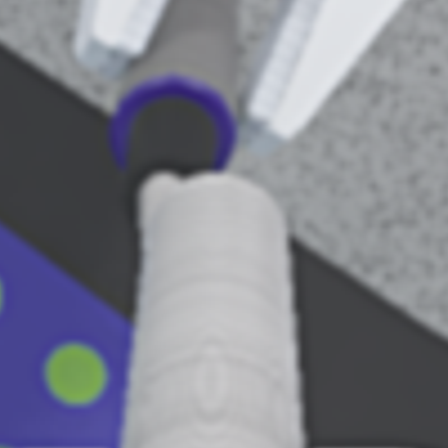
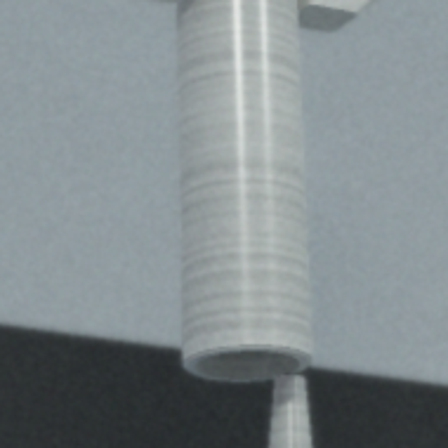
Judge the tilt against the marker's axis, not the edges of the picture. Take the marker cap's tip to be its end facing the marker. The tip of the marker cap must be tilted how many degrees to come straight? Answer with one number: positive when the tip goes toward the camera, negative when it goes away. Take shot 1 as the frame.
-2°

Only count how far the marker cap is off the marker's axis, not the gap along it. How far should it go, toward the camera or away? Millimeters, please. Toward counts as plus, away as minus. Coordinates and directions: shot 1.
-1 mm

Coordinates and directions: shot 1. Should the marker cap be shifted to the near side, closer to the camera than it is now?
No

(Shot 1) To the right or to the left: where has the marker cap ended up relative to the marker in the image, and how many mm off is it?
To the right, 4 mm
